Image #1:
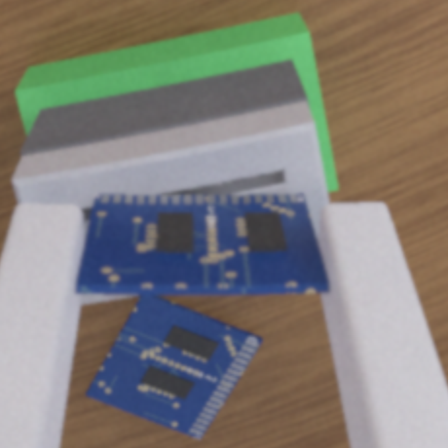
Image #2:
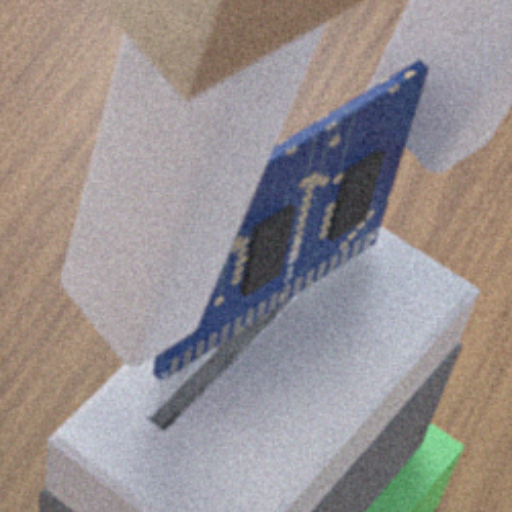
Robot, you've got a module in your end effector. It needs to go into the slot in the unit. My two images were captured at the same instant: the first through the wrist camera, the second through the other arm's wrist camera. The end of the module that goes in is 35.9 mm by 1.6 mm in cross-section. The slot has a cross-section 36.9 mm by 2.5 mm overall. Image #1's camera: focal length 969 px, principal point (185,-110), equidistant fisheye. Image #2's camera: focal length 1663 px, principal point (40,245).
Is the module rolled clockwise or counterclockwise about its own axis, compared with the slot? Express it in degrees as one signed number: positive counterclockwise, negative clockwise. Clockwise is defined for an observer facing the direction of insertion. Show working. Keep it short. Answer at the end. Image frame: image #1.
Across its leading end, its midline runs from (95,197) to (303,196)
Matched to the slot, that would run from (98,216) to (302,177)
So it's rolled about 12° clockwise
Answer: -12
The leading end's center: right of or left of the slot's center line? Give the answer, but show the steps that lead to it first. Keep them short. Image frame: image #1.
Leading end at (199,198), slot at (180,198)
Gap along the axis ≈ 1.3 mm
Pushed straight in, it lands at (199,195)
Its miss has a component of 19.3 px right
Scale that way ≈ 5.77 px/mm
Offset = 19.3 / 5.77 = 3.3 mm
Answer: right
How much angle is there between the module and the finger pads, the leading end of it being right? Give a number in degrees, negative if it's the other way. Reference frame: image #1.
0
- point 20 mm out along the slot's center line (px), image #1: (179,249)
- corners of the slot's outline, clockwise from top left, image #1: (75,210), (283,170), (285,183), (79,223)
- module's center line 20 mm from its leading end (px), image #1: (201,249)
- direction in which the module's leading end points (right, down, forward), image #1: [0.00, -0.09, 1.00]
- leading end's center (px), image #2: (267,307)
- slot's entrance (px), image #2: (248,329)
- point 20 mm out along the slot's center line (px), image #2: (270,231)
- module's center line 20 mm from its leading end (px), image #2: (290,208)
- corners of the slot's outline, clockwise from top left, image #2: (325,236), (341,246), (164,430), (148,418)
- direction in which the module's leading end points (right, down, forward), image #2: [-0.02, 0.60, 0.80]
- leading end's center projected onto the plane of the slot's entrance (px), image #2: (265,313)
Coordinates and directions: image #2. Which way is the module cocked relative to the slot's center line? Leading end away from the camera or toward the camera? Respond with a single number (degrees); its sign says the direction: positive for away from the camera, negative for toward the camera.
0
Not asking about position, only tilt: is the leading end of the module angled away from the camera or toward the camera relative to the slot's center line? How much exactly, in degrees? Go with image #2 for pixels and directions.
0 degrees
